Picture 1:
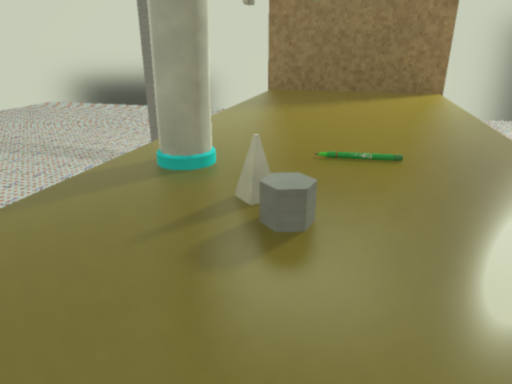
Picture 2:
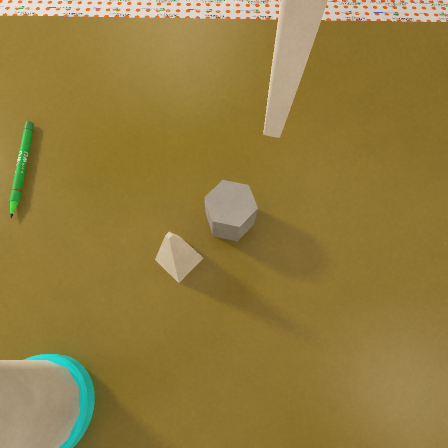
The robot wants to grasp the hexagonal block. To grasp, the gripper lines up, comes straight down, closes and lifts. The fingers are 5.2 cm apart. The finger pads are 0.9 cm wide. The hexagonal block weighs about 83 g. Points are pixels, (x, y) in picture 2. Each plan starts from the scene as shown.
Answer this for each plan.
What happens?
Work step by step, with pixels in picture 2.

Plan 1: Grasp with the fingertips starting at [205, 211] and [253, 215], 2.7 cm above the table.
Way in: a finger hits the hexagonal block at [254, 211].
Answer: A finger hits the hexagonal block on the way in.

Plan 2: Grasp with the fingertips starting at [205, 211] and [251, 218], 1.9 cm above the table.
Way in: a finger hits the hexagonal block at [254, 212].
Answer: A finger hits the hexagonal block on the way in.
